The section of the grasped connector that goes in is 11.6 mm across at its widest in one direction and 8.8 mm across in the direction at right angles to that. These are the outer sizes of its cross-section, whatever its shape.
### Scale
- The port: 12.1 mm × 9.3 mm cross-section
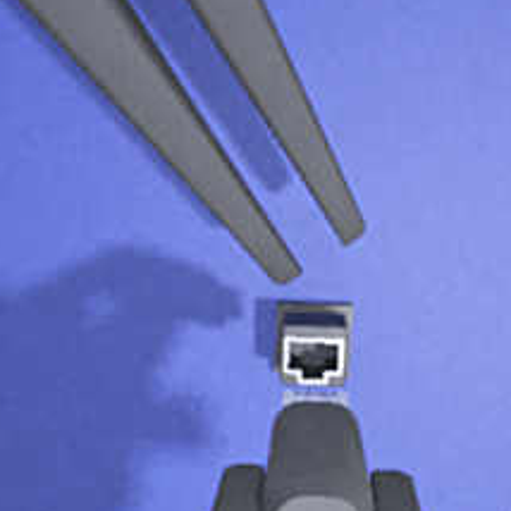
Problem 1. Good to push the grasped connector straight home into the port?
Yes. It's lined up and straight, so slide it straight in.
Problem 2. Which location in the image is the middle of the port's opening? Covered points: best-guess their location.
(313, 356)
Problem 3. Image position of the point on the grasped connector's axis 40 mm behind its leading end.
(316, 495)
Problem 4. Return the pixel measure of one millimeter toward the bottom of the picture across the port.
4.2
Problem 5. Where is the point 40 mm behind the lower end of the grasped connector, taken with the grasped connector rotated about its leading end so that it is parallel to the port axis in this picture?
(316, 494)
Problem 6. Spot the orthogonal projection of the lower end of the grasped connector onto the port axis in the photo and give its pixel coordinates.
(314, 407)
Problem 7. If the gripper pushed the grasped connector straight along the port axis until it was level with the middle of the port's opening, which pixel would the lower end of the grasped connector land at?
(314, 356)
